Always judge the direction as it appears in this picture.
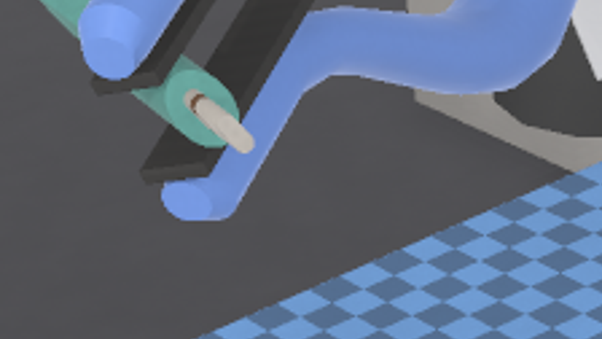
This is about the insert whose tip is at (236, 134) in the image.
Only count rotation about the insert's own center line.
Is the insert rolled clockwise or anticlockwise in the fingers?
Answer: Anticlockwise
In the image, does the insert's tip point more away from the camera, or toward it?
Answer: Toward
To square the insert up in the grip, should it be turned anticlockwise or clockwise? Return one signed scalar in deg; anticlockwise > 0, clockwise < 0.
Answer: -14
